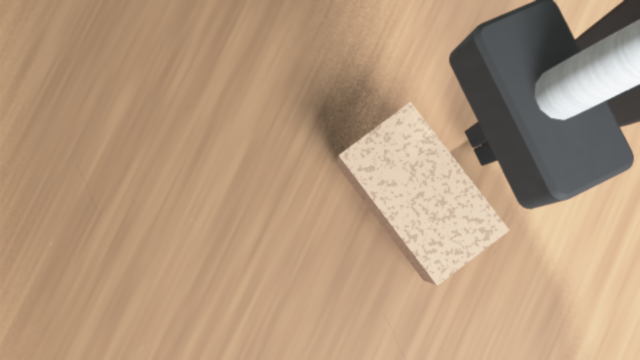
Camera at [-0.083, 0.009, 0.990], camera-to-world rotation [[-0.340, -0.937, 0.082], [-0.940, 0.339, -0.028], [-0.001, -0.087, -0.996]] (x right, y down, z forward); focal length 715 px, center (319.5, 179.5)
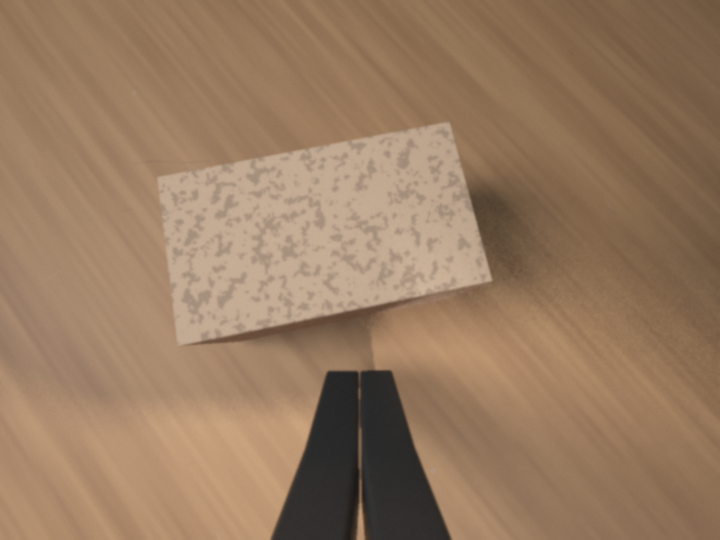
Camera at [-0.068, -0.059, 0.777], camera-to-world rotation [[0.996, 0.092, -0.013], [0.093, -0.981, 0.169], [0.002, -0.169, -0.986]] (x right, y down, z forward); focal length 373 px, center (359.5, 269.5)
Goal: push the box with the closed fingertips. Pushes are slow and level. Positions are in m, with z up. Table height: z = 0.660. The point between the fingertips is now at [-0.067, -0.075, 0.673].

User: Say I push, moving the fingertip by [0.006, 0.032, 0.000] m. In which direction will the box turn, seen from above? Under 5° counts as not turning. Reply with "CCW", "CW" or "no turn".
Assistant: CCW

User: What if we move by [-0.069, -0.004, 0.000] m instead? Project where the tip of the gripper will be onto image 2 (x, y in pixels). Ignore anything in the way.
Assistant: [100, 385]

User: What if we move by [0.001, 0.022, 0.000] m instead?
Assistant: [372, 312]

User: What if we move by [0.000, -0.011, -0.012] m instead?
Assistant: [357, 427]
